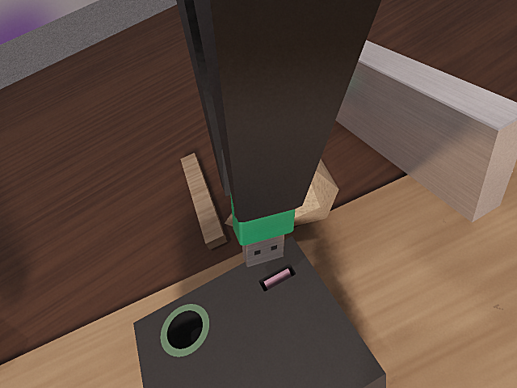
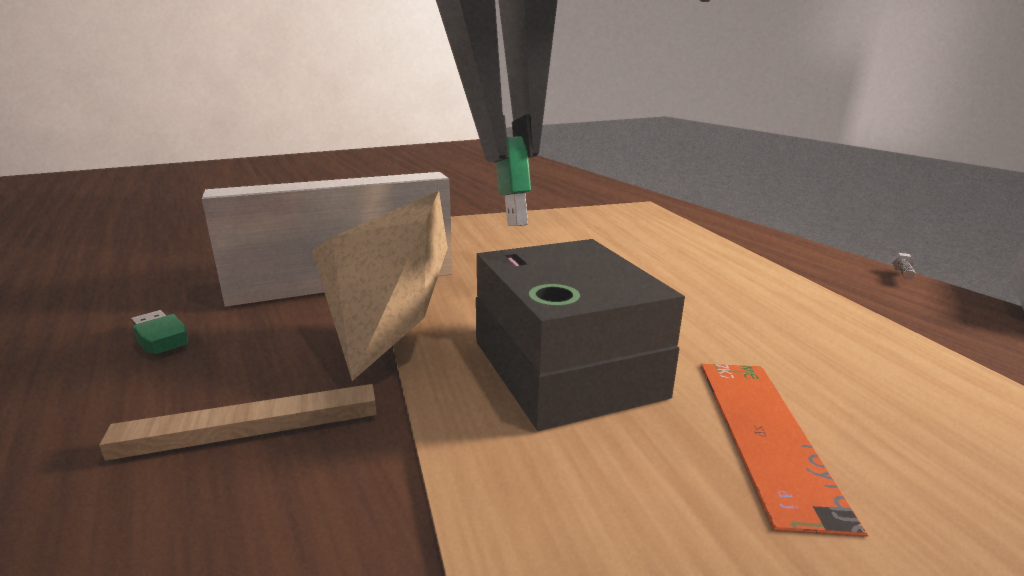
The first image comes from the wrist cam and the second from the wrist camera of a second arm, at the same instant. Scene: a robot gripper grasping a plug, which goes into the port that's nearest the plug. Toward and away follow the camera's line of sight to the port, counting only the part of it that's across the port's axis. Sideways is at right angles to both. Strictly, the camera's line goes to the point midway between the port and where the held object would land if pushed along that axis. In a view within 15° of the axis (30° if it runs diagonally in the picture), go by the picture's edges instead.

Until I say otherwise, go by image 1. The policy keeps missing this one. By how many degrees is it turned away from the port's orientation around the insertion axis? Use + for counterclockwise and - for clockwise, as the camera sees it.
-3°

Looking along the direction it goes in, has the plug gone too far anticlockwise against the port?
No

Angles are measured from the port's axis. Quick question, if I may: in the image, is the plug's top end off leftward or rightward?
It is off 16° rightward.

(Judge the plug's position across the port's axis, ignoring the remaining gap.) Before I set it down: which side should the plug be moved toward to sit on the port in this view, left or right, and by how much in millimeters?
Right, 1 millimeter

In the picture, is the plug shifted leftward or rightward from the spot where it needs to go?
It's shifted leftward.

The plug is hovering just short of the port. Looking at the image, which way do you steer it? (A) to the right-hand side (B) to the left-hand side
A
